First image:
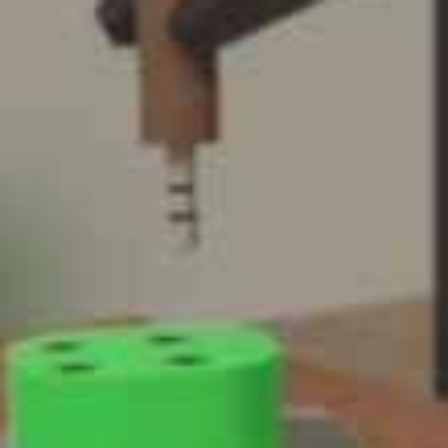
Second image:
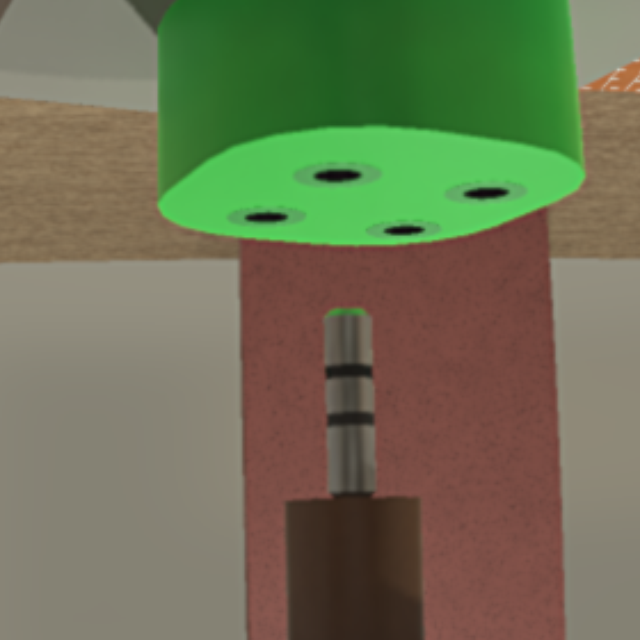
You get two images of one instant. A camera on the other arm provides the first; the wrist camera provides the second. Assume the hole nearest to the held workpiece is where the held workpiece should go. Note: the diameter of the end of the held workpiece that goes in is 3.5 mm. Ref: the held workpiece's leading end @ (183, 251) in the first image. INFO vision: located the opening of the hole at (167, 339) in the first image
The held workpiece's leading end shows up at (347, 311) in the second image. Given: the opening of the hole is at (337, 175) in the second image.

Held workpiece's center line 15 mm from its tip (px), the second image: (352, 513)
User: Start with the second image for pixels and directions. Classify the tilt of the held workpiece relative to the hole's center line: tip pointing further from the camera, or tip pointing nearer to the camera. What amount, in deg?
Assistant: 0°
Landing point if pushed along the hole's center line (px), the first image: (185, 337)
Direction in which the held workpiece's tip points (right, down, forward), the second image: [-0.02, -0.99, 0.11]
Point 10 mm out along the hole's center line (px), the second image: (341, 300)
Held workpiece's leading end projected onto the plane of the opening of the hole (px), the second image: (342, 165)
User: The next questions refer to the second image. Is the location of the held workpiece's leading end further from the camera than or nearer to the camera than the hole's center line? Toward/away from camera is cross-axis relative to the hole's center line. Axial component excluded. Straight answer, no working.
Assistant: Nearer
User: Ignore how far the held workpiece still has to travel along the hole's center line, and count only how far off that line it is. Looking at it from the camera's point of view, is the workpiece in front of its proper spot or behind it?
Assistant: front
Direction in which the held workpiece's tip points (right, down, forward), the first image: [0.07, 0.96, 0.26]
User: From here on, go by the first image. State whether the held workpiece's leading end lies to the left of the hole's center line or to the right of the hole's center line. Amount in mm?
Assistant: 2.3 mm right
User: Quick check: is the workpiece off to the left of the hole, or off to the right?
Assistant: It's off to the right.
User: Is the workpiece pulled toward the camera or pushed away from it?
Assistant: pushed
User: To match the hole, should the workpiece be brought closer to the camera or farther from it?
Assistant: Closer
